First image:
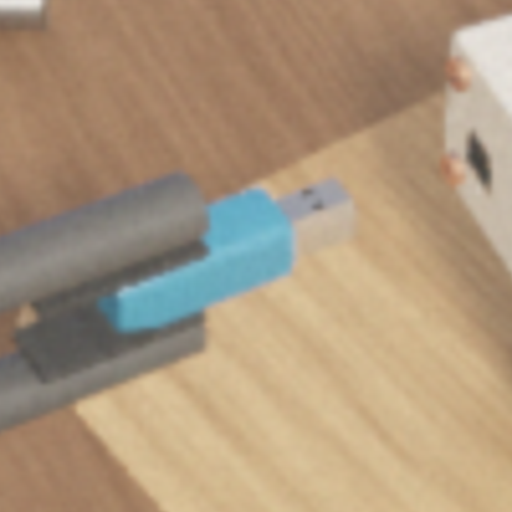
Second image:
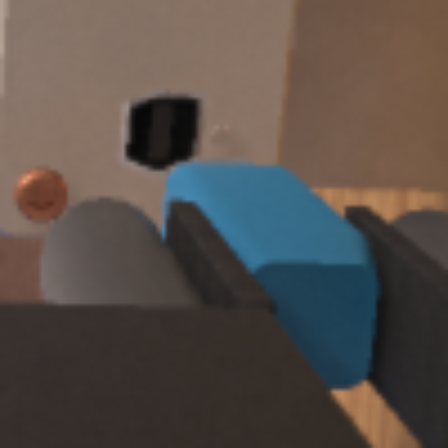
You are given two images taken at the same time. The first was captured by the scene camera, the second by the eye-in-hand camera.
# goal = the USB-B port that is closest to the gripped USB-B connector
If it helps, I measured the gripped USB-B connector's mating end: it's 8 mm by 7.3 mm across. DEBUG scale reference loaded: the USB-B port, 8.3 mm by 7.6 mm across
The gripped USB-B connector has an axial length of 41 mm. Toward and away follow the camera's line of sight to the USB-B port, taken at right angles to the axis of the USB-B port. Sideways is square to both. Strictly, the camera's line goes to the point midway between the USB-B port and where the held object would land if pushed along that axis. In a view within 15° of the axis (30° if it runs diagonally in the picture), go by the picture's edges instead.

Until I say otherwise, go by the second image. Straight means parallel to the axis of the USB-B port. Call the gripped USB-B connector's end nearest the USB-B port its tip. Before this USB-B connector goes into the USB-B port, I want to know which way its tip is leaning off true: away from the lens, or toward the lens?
Away from the lens
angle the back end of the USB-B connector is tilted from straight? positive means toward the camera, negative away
+6°
